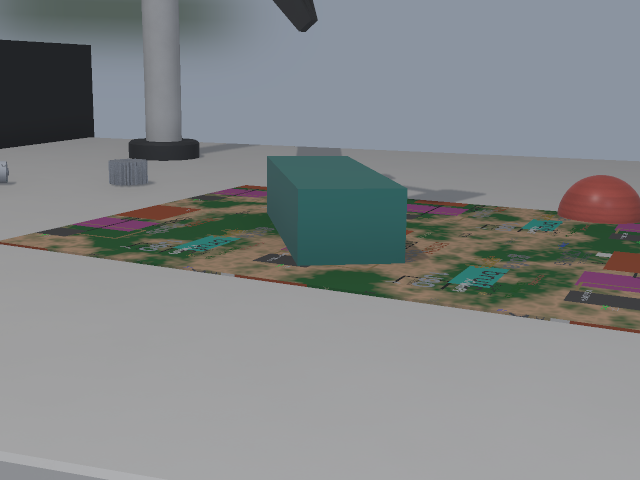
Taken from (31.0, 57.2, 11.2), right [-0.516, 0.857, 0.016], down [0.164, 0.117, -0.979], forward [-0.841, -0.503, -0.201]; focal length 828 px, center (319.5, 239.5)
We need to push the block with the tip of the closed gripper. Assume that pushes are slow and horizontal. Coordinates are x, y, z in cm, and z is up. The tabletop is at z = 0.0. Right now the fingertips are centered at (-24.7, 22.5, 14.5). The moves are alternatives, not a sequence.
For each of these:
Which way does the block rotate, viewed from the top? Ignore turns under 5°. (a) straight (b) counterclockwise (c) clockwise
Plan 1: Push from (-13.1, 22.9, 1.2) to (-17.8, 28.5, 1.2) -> a
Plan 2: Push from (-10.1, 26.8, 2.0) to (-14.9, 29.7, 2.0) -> b
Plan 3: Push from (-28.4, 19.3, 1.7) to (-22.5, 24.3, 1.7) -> a
